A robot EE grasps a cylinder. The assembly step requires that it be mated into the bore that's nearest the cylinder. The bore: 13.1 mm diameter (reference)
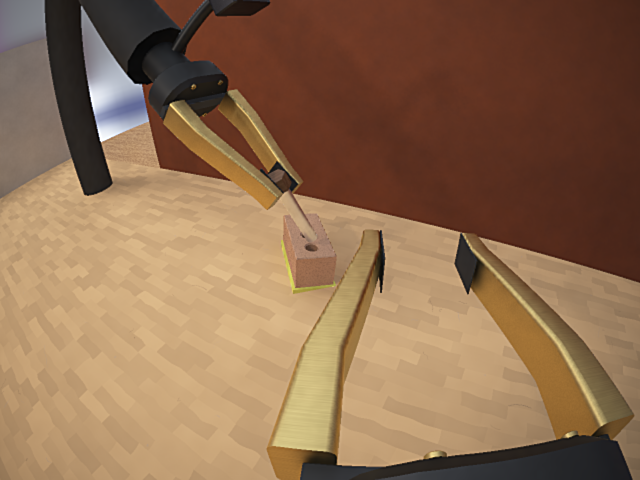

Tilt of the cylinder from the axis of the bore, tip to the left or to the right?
Right
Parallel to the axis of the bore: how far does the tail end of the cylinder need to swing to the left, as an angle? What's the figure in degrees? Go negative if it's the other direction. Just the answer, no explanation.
-26
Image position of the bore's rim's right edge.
[318, 247]
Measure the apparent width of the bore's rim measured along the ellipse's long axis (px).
13 px
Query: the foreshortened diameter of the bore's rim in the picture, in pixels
7 px
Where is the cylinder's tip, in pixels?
[312, 238]
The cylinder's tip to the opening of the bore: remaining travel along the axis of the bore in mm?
11.0 mm
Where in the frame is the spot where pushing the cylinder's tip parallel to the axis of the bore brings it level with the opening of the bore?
[311, 247]
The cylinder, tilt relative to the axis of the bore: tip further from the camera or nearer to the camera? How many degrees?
Further, 16°
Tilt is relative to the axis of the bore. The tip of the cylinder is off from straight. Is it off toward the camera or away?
away
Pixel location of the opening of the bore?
[311, 247]
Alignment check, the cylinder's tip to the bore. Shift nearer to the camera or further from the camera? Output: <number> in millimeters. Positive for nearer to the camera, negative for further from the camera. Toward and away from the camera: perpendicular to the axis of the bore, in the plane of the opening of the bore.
0.1
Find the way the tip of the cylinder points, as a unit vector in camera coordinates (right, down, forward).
[0.37, 0.62, 0.69]
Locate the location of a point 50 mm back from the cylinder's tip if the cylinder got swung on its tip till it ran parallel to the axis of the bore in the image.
[315, 193]
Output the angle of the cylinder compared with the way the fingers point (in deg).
44°
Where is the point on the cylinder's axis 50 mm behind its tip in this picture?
[290, 203]
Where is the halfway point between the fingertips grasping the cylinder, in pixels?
[285, 195]
